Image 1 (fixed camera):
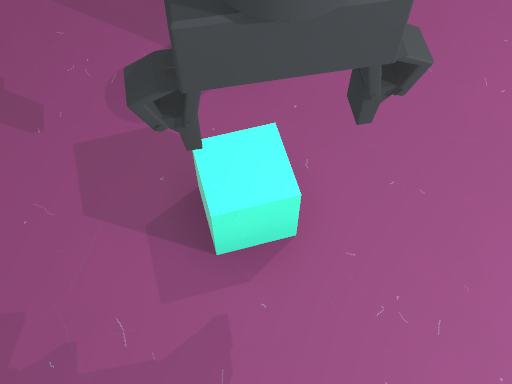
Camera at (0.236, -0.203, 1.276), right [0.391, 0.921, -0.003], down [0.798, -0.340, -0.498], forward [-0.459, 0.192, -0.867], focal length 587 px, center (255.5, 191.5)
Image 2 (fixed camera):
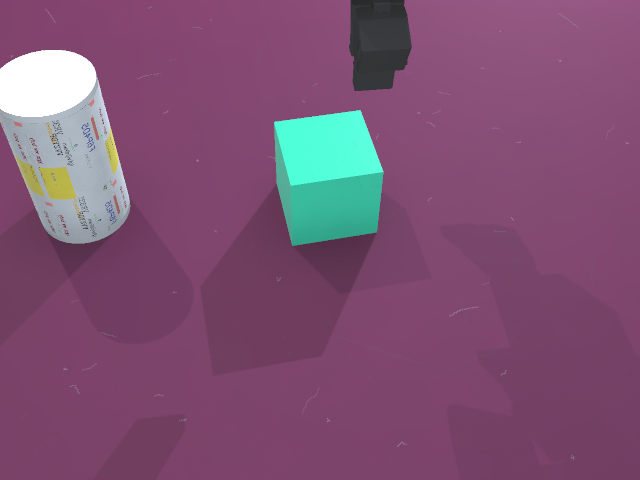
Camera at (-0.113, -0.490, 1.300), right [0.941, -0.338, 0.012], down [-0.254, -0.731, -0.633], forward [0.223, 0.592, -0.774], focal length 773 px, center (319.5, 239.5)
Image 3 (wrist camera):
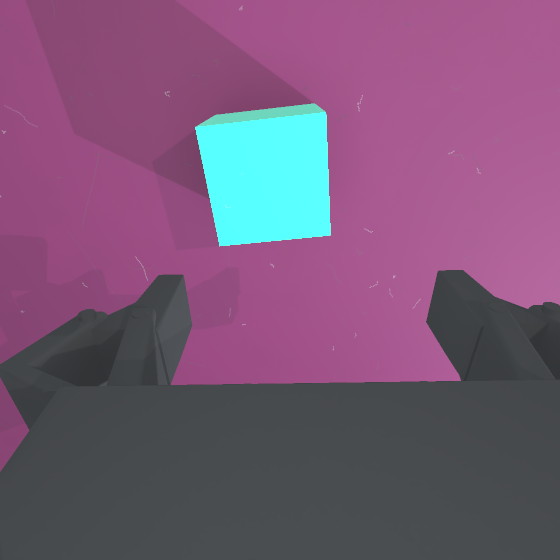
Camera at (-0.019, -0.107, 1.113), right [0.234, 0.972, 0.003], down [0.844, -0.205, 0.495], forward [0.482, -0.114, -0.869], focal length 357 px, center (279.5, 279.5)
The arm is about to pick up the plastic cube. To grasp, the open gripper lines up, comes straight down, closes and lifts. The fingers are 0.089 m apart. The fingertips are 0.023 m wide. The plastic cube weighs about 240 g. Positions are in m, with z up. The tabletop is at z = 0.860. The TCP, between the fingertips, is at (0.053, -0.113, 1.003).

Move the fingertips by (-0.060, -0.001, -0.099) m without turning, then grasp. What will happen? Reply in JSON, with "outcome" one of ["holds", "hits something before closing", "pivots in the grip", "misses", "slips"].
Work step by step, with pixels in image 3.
Open fingertips: (187, 106) and (357, 103)
Their height above the table: 0.044 m
Way in: clear.
The fingers overlap it by 0.020 m from their tips.
Width at the pads: 0.063 m
Once gripped, the pads press on it head-on.
Weight: about 240 g
Center of mass: (269, 171), 0.031 m horizontally from the middle of where it's gripped
The pads can hold that.
Answer: {"outcome": "holds"}
